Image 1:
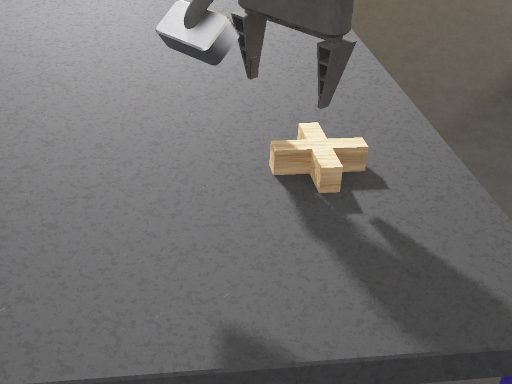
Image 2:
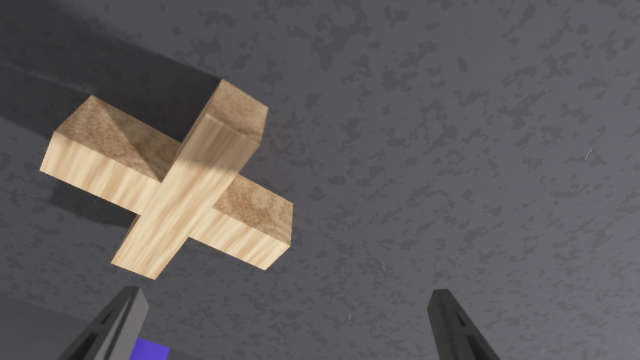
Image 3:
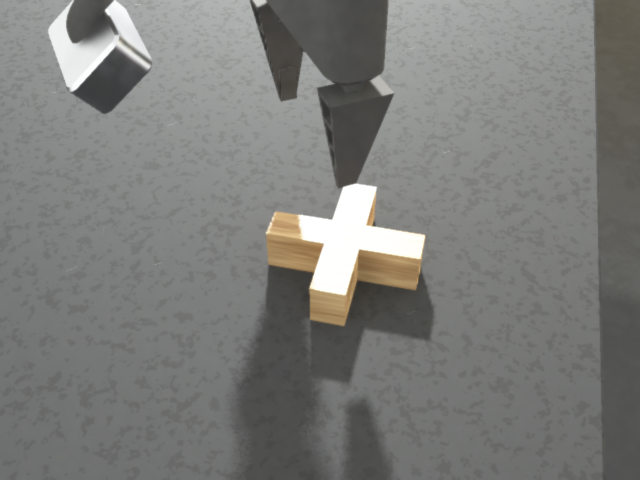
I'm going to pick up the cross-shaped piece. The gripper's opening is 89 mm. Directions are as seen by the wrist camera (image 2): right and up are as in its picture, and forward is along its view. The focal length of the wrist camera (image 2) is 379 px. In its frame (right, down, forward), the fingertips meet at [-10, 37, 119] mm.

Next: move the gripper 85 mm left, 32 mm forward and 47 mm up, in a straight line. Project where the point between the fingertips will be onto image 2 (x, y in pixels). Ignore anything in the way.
[82, 153]

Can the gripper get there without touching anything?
No

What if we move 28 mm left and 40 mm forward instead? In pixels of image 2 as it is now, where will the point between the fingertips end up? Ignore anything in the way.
[229, 268]

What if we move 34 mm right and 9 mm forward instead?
[392, 289]

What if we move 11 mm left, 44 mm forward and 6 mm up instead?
[271, 251]

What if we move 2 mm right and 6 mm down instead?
[294, 316]

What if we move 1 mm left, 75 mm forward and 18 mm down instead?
[298, 286]

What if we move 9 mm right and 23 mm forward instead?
[317, 279]

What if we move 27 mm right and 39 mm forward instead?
[360, 268]
